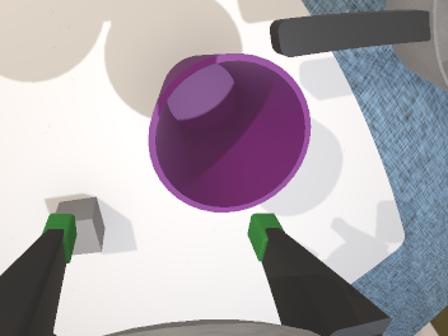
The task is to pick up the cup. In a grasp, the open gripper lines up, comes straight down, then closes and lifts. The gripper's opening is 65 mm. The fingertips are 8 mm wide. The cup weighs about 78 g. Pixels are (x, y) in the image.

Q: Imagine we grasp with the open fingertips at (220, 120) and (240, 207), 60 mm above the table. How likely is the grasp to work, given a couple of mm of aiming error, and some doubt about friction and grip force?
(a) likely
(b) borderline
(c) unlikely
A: a
